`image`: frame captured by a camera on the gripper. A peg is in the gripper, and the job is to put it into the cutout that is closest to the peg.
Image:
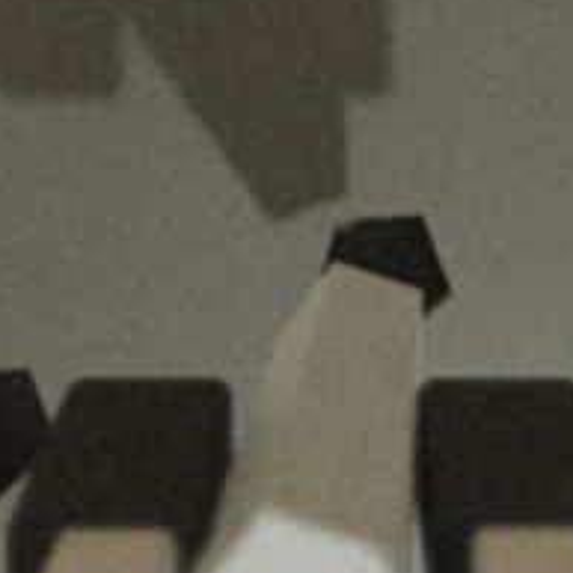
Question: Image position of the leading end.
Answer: (358, 334)
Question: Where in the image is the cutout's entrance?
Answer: (382, 276)
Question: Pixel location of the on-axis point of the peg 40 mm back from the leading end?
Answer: (318, 542)
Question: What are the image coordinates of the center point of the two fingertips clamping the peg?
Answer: (324, 443)
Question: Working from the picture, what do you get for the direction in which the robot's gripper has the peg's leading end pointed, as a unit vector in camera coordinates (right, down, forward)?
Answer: [0.05, -0.12, 0.99]
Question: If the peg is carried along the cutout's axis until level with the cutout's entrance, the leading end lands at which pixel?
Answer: (351, 291)
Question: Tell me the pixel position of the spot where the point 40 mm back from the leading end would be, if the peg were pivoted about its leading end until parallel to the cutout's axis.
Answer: (382, 470)
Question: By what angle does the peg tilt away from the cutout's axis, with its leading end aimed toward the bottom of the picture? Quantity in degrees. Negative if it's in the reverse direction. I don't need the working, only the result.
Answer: -6
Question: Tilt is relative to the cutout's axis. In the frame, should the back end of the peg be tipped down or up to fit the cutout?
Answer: up
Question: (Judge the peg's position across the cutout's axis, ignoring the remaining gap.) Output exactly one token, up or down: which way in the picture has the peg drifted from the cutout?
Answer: down
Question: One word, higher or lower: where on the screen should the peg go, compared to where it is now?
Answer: higher
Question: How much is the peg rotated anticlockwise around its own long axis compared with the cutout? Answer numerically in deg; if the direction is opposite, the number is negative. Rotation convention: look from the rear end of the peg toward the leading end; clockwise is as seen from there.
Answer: -21
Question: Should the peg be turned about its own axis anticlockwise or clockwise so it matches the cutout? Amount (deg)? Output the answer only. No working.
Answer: anticlockwise, 21°
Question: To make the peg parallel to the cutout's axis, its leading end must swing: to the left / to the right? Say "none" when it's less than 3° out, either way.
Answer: left
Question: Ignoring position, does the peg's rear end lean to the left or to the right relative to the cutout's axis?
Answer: left
